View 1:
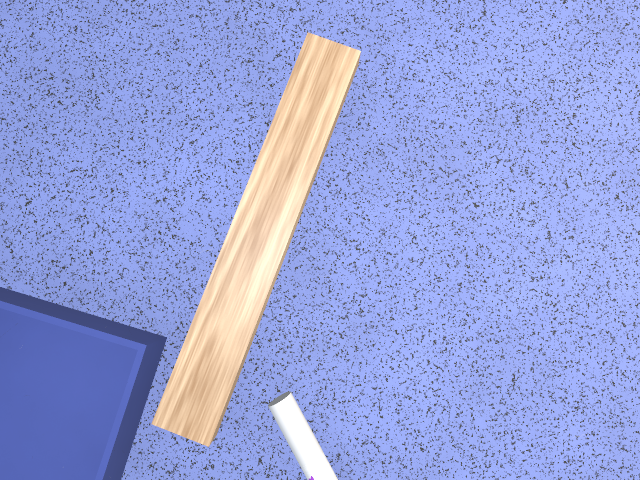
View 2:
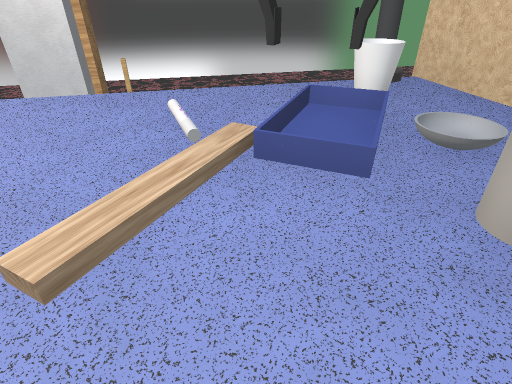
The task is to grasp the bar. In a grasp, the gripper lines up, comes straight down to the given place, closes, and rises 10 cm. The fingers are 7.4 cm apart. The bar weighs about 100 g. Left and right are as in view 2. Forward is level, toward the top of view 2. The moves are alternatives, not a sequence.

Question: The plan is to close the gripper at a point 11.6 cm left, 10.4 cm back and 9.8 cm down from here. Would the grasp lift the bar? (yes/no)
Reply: yes

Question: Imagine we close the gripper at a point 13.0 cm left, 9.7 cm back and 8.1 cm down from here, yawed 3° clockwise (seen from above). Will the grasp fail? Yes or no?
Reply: Yes

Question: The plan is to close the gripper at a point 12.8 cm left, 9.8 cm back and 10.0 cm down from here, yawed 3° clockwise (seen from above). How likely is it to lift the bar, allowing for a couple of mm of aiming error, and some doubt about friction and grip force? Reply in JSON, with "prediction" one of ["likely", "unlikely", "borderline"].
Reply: {"prediction": "likely"}

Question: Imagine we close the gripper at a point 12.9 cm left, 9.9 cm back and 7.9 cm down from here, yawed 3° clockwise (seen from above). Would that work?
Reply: No.

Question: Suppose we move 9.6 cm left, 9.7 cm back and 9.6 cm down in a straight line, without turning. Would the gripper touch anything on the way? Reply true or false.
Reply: true

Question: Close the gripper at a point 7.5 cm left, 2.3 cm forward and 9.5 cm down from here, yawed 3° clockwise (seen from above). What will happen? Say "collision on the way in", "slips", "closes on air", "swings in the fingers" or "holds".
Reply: collision on the way in
